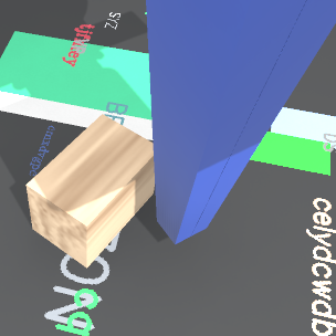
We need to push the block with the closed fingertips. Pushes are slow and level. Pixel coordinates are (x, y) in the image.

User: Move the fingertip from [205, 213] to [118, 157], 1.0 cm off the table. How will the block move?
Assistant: It slides, and turns counterclockwise by about 45° (seen from above).
